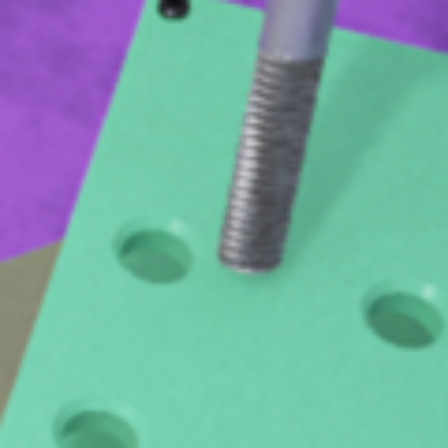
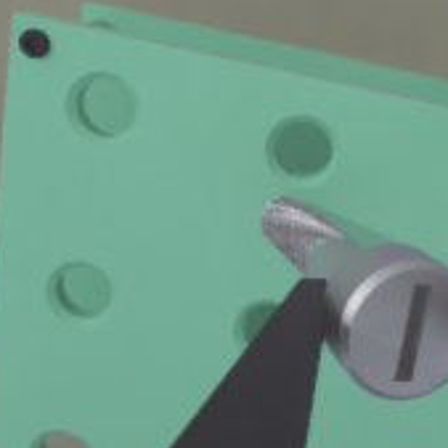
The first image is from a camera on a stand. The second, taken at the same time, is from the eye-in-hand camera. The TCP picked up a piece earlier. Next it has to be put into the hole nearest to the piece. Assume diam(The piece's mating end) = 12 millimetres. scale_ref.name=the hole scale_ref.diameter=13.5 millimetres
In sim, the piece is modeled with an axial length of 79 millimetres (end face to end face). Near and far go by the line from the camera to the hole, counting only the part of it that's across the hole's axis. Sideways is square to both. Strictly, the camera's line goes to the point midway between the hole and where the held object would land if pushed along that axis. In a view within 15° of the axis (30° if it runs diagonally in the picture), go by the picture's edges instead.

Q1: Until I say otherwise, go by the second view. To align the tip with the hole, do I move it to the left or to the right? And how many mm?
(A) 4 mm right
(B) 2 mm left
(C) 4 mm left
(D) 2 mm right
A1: A
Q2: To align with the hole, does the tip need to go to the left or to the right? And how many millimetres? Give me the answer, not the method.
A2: 4 mm right
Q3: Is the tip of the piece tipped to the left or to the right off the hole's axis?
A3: Left
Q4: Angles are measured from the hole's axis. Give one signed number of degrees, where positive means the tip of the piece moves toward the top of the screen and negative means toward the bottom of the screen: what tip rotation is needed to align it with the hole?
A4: 2
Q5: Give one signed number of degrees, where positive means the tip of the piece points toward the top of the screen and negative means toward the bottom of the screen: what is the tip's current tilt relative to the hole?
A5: -2
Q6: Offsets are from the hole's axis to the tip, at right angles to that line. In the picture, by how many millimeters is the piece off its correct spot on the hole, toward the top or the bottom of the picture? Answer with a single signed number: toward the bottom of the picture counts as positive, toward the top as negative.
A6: +15 mm
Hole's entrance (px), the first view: [159, 249]
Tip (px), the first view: [248, 260]
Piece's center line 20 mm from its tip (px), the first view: [269, 157]
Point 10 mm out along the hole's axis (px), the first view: [171, 211]
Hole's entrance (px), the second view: [302, 152]
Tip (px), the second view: [285, 220]
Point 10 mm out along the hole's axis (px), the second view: [298, 161]
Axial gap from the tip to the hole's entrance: 4 mm
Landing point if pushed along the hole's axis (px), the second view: [287, 216]
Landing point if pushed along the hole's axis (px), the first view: [243, 274]
